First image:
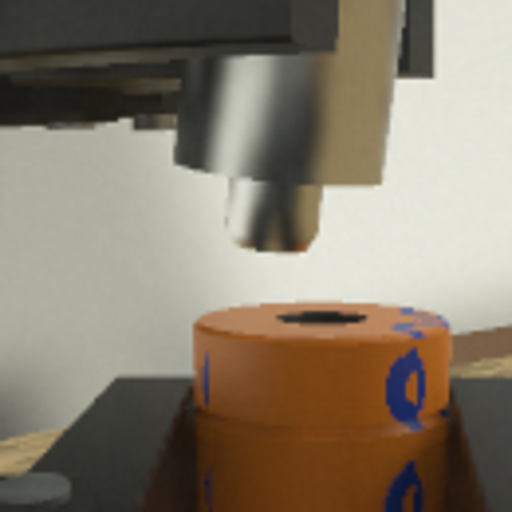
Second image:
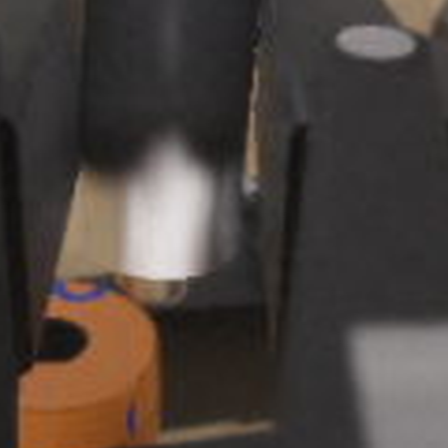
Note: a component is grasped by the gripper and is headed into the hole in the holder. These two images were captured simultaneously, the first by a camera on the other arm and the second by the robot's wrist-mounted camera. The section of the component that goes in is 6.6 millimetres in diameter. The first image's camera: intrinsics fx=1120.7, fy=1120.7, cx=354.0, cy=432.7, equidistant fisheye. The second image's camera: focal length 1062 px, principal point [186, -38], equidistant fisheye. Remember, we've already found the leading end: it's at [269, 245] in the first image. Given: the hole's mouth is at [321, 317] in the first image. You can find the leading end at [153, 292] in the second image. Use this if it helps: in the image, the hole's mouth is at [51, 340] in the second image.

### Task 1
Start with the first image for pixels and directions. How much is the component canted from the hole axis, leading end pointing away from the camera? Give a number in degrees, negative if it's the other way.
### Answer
+5.8
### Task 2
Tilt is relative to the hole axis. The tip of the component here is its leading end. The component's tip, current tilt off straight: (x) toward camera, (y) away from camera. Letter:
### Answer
y
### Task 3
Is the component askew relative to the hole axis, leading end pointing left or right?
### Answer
left
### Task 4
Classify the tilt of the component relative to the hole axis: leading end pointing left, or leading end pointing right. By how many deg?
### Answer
left, 6.0 deg
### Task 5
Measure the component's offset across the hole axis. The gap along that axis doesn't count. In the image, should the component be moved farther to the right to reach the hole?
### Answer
Yes
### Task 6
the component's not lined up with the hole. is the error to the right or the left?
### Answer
to the left
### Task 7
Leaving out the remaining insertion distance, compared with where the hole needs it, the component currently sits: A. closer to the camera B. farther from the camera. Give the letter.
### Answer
A
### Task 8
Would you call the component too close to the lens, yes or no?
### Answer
Yes
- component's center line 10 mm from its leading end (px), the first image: [285, 104]
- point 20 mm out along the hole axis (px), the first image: [323, 64]
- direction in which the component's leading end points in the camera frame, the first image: [-0.12, 0.94, 0.33]
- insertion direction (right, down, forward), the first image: [-0.01, 0.97, 0.24]
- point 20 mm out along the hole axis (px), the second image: [39, 160]
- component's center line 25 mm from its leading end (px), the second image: [170, 30]
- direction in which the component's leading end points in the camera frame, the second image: [-0.07, 0.98, 0.19]
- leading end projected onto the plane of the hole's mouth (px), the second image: [153, 346]
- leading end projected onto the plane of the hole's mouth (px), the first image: [270, 336]
